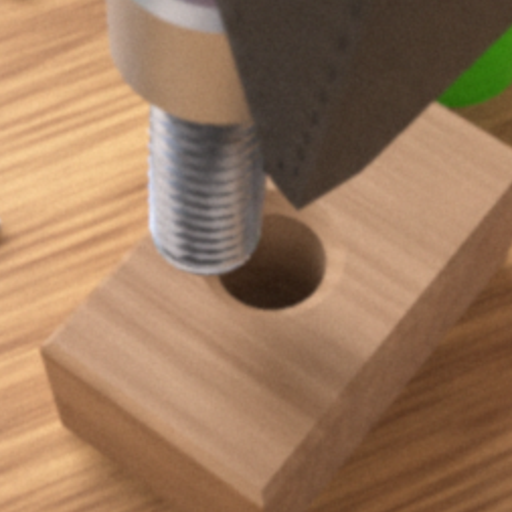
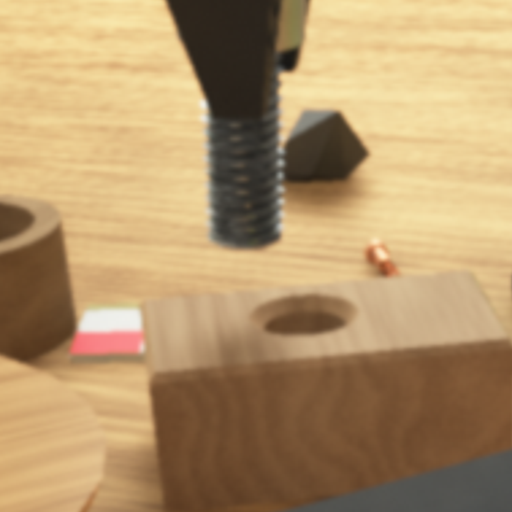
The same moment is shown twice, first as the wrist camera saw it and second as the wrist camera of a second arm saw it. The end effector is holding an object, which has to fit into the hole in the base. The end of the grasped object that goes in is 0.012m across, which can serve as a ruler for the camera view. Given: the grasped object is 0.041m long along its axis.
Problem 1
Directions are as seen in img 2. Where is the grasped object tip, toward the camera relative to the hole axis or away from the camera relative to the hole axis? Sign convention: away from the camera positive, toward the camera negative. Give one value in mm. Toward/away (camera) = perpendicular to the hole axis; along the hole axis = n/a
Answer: 2.4

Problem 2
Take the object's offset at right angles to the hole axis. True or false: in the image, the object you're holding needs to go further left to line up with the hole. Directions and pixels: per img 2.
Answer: False

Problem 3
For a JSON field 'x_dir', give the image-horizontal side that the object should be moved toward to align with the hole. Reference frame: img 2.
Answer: right

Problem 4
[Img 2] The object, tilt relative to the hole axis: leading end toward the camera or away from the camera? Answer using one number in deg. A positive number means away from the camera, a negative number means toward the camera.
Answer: 1

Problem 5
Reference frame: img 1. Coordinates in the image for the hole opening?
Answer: (271, 252)

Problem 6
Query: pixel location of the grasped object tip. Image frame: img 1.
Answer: (205, 231)

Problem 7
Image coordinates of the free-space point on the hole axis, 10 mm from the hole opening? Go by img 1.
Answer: (273, 203)

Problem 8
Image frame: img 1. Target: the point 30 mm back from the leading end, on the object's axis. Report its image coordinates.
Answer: (217, 28)

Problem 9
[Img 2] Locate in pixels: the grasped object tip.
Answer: (244, 238)

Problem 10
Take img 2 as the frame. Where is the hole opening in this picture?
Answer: (304, 314)

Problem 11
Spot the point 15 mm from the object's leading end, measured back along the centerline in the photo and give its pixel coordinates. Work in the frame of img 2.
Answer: (242, 137)

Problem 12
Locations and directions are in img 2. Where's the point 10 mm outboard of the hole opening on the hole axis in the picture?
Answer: (300, 251)

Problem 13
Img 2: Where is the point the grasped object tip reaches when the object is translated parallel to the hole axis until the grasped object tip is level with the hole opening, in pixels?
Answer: (251, 312)

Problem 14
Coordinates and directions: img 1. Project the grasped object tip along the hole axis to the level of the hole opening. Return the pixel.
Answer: (207, 286)

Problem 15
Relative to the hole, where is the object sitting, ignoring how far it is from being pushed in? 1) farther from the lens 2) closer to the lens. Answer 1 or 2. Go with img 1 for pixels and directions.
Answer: 2
